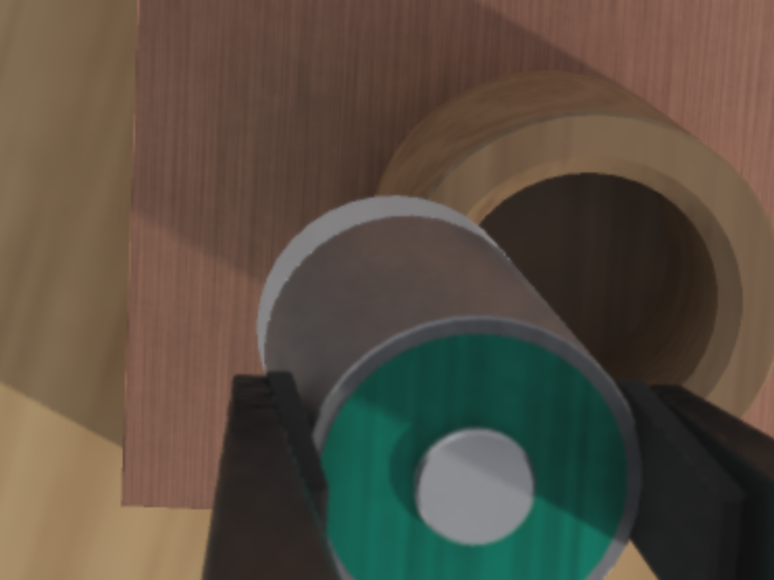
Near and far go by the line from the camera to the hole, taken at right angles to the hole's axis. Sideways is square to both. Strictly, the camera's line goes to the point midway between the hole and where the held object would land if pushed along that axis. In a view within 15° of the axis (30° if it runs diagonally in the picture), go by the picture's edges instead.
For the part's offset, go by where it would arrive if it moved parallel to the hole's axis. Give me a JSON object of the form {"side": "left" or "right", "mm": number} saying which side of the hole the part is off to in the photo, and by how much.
{"side": "left", "mm": 18}

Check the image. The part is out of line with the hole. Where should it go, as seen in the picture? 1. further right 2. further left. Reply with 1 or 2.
1

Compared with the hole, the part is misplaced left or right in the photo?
Left

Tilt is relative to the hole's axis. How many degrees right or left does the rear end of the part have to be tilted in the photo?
3° left.

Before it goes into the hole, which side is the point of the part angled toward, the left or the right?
It's angled toward the left.
